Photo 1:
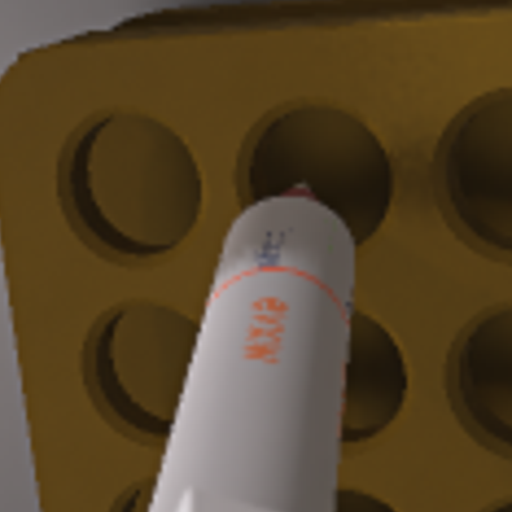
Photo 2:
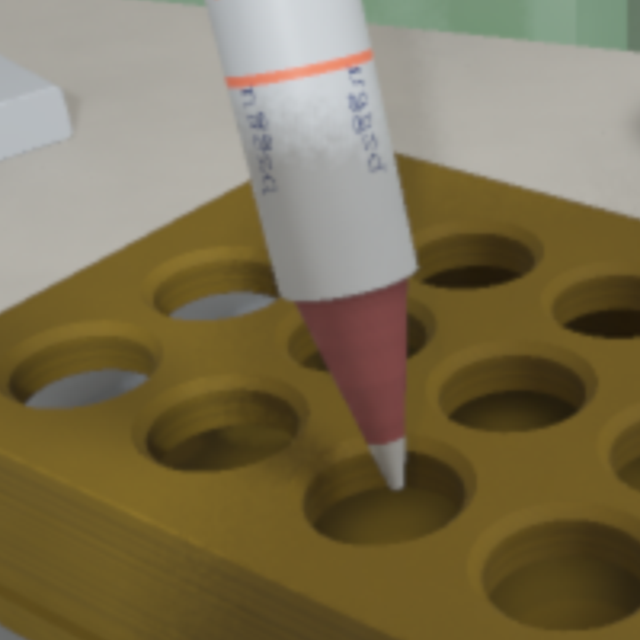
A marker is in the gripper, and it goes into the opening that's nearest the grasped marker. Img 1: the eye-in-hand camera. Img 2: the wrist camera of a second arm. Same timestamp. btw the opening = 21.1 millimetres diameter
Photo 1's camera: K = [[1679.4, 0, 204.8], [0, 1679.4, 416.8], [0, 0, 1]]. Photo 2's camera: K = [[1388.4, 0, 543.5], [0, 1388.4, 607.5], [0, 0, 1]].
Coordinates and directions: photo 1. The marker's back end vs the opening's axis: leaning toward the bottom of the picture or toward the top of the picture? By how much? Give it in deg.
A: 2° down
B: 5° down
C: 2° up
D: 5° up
B

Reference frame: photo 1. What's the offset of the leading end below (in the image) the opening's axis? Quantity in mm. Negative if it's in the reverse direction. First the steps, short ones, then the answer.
Leading end at (302, 188), opening at (316, 183)
Gap along the axis ≈ 0.4 mm
Pushed straight in, it lands at (303, 187)
Its miss has a component of 5.2 px toward the bottom of the picture
Scale that way ≈ 7.0 px/mm
Offset = 5.2 / 7.0 = 0.7 mm
So: 0.7

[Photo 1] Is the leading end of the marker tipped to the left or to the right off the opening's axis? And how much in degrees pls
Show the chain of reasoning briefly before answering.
Leading end at (302, 188)
50 mm back along its center line: (275, 333)
If it were straight, that would be at (160, 284)
The difference has a component of 109.7 px to the right
At about 8.2 px/mm, that's 109.7 / 8.2 = 13.4 mm
Its back end leans asin(13.4 / 50) = 16° that way, so its leading end points to the left
So: Left, 16°
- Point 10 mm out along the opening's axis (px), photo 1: (292, 199)
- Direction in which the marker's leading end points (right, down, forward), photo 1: [0.11, -0.45, 0.89]
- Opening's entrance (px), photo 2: (382, 486)
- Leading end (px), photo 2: (396, 486)
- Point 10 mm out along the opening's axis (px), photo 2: (374, 421)
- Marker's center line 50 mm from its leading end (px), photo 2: (301, 77)
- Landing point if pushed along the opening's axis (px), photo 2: (397, 489)
